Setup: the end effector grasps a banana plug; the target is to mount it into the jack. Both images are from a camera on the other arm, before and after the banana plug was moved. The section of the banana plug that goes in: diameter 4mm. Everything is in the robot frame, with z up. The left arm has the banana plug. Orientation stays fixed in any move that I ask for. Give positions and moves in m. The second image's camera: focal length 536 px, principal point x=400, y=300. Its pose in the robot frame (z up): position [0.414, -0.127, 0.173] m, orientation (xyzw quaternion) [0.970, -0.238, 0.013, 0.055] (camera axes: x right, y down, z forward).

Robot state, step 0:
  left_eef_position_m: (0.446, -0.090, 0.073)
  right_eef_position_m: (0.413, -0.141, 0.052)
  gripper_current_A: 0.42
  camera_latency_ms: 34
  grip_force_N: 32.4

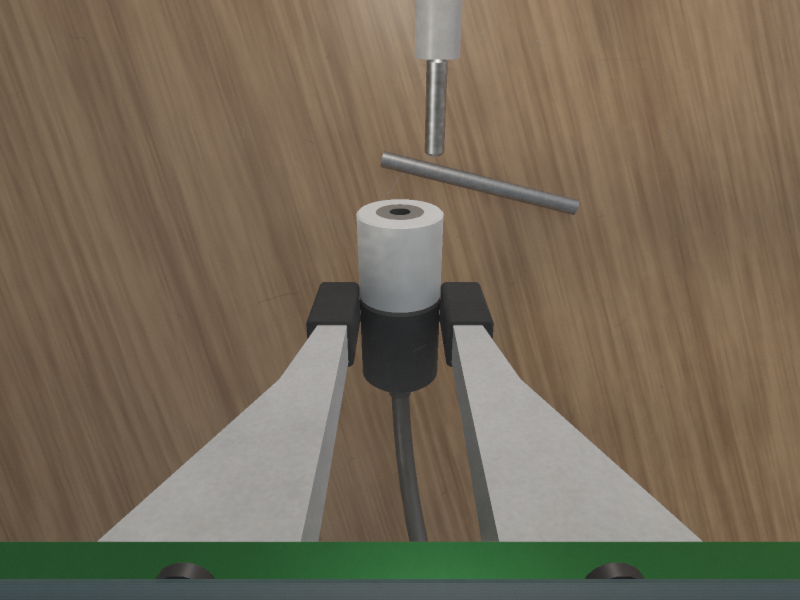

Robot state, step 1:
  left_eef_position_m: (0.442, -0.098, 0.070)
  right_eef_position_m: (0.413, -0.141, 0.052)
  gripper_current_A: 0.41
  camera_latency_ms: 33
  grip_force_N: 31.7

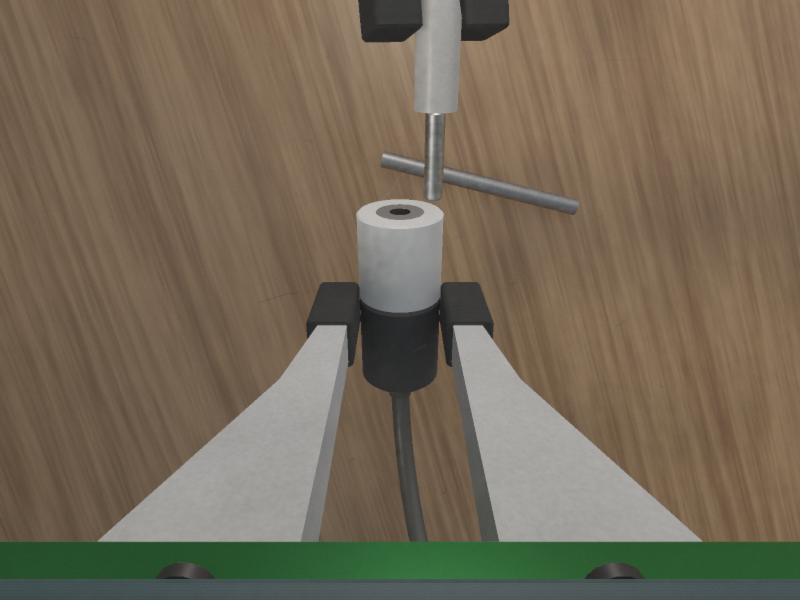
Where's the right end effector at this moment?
(0.413, -0.141, 0.052)

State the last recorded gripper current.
0.41 A
